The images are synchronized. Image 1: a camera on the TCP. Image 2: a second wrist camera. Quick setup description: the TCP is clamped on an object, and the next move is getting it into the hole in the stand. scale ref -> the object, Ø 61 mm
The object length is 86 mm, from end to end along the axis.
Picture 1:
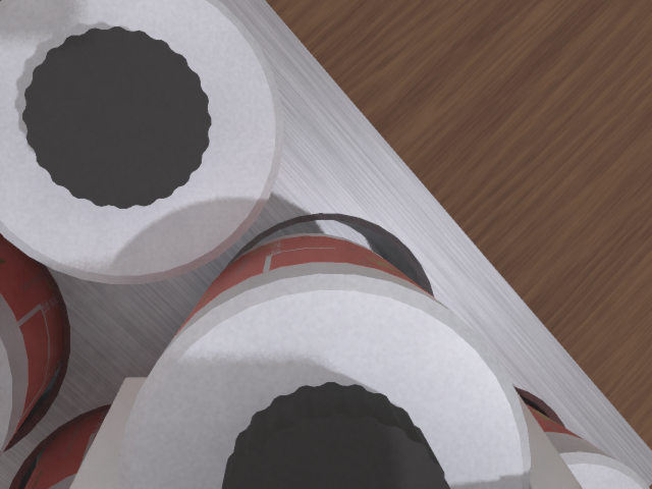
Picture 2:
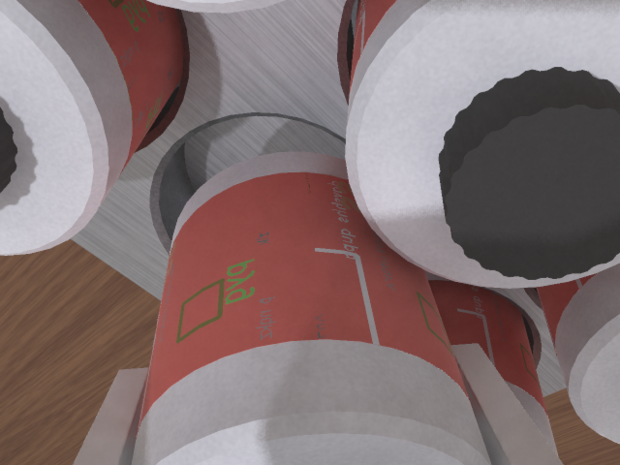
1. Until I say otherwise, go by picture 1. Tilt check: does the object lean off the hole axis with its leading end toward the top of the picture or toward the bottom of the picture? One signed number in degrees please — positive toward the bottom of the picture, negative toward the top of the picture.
-1

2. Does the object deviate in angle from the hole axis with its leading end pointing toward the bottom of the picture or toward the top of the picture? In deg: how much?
1° up

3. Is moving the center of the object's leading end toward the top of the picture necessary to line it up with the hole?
Yes

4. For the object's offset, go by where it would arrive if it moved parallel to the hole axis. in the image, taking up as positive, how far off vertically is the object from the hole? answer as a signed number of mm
-0.8 mm

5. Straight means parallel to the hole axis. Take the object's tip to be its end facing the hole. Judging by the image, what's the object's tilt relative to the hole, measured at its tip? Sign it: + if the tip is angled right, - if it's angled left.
10°

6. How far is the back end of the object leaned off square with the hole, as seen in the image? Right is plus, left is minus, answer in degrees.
-10°

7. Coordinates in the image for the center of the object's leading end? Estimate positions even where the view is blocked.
(309, 347)

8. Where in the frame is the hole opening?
(326, 333)

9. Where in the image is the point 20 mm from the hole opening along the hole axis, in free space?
(344, 351)

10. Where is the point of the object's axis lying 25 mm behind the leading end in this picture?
(313, 377)

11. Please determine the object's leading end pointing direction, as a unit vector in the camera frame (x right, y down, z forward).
[-0.07, -0.10, 0.99]

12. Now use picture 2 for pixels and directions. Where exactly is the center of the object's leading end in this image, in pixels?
(292, 250)

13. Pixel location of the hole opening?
(271, 224)

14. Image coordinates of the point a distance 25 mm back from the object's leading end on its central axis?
(297, 319)

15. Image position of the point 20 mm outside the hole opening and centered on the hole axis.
(259, 272)

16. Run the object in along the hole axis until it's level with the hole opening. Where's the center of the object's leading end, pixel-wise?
(297, 222)

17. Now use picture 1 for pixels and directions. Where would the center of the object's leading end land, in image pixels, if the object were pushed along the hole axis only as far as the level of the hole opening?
(300, 337)
